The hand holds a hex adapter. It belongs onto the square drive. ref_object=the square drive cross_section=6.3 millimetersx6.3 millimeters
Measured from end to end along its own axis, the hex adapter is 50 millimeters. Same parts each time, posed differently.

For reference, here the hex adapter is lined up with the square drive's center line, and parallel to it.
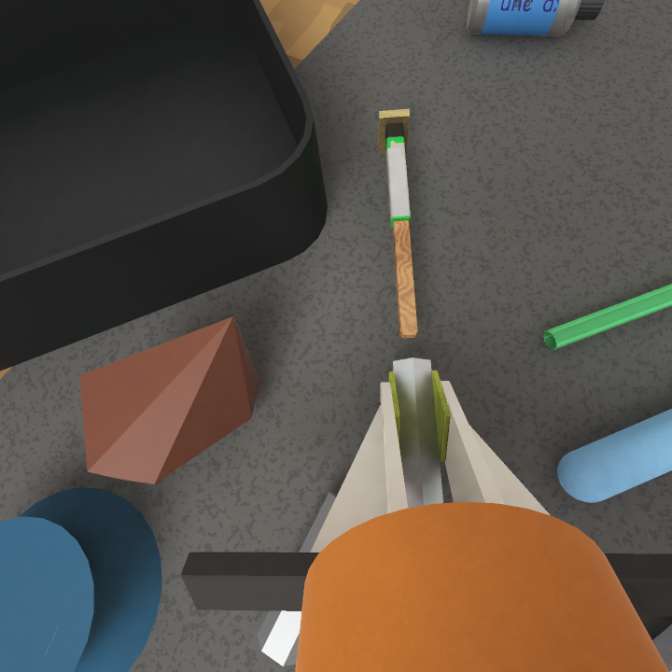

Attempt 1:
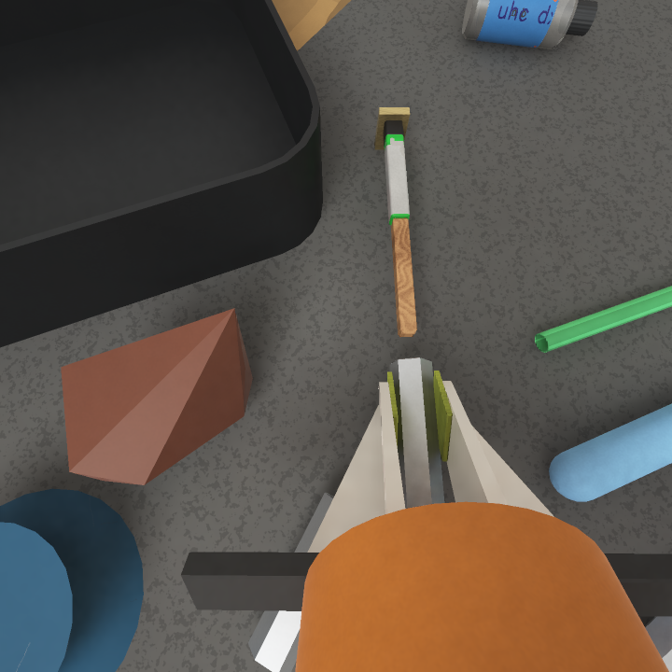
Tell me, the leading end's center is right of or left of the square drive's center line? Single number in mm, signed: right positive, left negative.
0.3
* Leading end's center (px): [410, 362]
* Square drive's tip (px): [407, 335]
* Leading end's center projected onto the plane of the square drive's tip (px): [408, 336]
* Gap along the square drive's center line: 10.2 mm

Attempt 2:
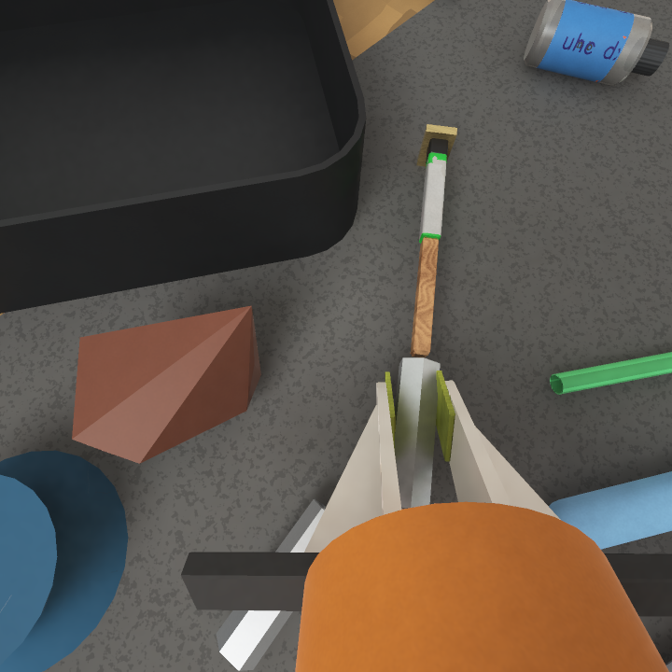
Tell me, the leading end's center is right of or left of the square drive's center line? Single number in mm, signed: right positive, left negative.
0.0
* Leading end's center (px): [419, 362]
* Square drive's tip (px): [419, 355]
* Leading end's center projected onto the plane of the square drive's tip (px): [419, 355]
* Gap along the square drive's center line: 2.7 mm
